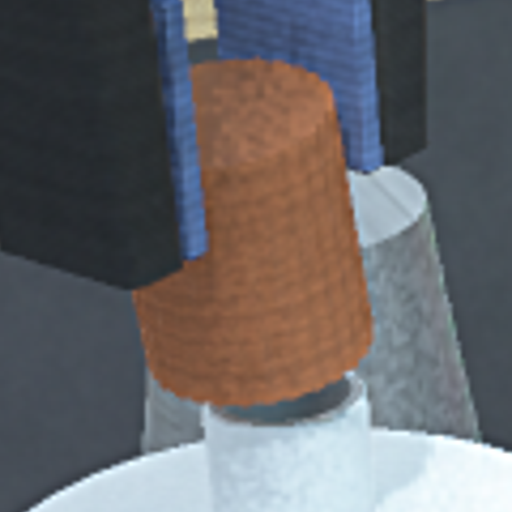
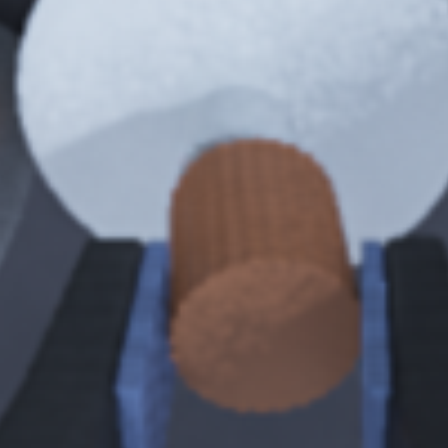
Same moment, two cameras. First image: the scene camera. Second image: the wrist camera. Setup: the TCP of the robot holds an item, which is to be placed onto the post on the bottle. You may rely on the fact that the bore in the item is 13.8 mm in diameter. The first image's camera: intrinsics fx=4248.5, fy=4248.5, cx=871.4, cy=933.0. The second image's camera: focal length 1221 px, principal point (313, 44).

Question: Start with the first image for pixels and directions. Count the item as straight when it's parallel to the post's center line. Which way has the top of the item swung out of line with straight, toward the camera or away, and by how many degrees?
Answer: Toward the camera, 5°
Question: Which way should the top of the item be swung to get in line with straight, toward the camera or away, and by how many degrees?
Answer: Away from the camera, 5°
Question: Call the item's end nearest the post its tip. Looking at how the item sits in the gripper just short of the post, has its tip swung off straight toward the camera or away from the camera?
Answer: Its tip has swung 5° away from the camera.
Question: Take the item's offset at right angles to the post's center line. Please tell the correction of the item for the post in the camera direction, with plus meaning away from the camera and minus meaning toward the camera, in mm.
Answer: +1.6 mm
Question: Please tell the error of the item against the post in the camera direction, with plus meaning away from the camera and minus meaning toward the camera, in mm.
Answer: -1.6 mm
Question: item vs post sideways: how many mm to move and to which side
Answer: 1.4 mm, right
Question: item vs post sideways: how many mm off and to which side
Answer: 1.4 mm, left
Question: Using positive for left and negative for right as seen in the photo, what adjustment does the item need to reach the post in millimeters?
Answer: -1.4 mm
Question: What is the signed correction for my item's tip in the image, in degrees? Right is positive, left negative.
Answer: -5°
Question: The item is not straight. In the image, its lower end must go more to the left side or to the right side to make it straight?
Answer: left
